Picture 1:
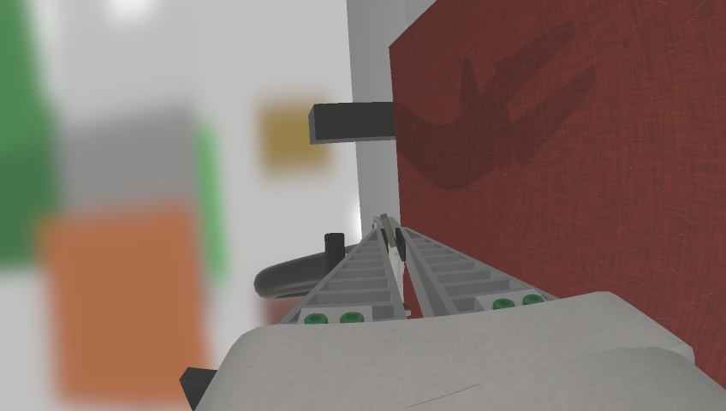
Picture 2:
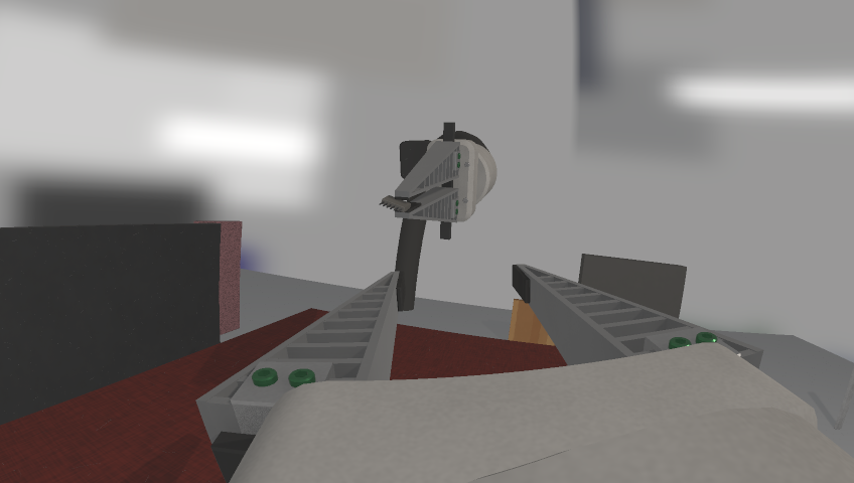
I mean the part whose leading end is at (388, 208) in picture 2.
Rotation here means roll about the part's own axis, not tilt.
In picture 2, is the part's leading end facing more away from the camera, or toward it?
Toward
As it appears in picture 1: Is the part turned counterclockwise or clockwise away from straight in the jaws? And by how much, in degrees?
Counterclockwise, 17 deg
